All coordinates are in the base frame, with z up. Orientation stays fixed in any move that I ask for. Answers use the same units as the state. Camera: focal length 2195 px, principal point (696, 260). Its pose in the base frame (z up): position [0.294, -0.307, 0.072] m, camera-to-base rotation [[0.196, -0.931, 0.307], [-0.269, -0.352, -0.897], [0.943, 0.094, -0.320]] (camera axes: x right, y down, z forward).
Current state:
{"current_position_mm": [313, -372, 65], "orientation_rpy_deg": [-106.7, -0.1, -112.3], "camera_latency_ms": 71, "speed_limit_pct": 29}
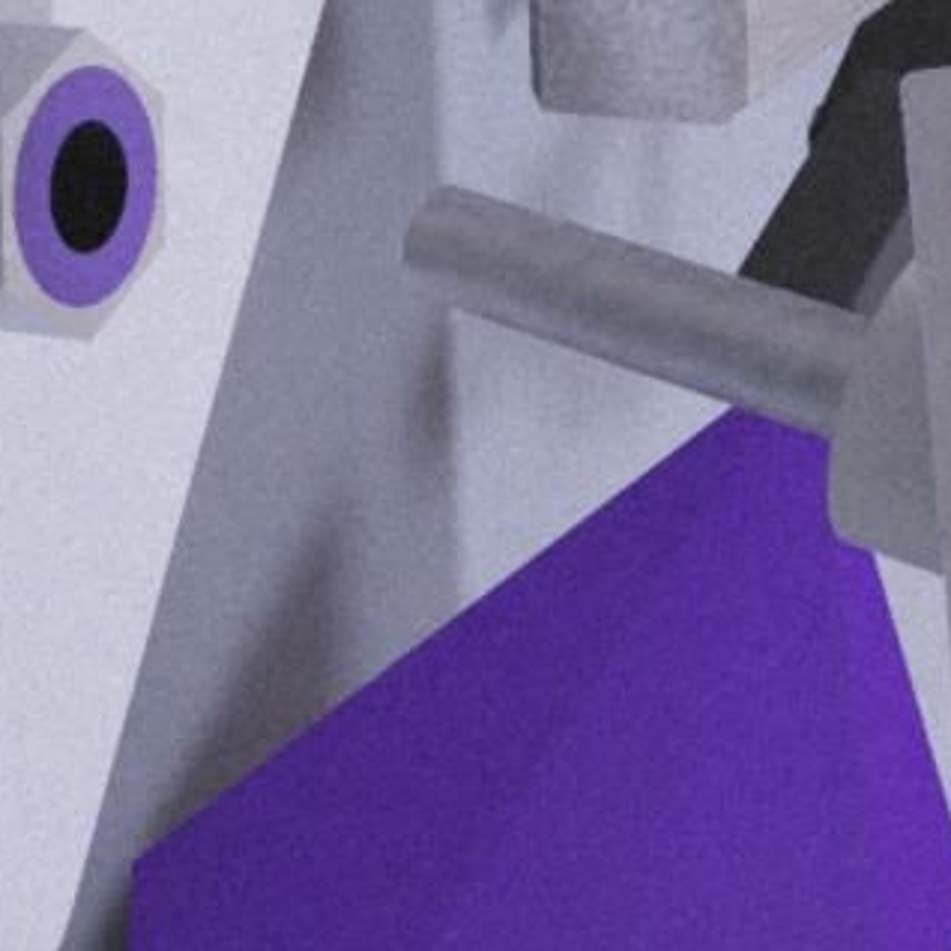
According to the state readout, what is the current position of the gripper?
[313, -372, 65]

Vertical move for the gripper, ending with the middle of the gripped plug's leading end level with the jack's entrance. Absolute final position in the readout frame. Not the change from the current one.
[313, -372, 54]

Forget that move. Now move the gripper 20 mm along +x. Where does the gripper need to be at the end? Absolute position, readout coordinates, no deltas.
[333, -372, 65]
